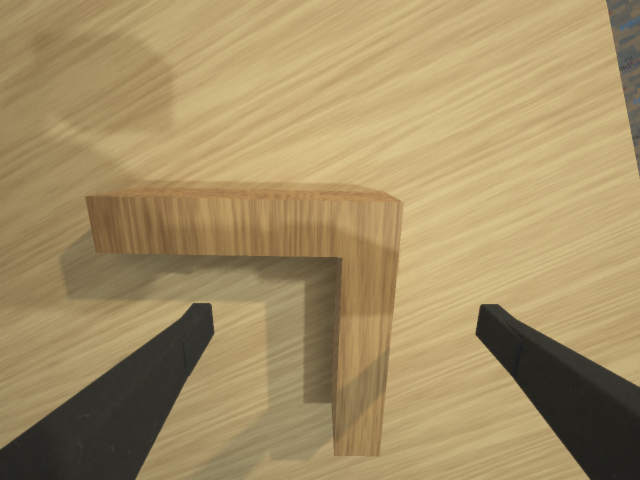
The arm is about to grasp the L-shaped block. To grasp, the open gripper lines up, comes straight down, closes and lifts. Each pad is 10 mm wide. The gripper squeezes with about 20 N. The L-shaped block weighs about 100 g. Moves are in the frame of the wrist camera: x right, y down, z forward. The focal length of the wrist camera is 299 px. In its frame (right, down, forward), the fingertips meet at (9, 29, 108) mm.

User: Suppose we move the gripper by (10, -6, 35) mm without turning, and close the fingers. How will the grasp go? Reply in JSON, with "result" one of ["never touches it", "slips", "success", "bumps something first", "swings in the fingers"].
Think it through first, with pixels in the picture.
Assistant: Open fingertips: (260, 286) and (459, 286)
Their height above the table: 15 mm
Way in: clear.
The fingers overlap it by 18 mm from their tips.
Width at the pads: 21 mm
Once gripped, the pads press on it head-on.
Weight: about 100 g
Center of mass: (306, 281), 27 mm horizontally from the middle of where it's gripped
The pads can hold that.
Answer: {"result": "success"}
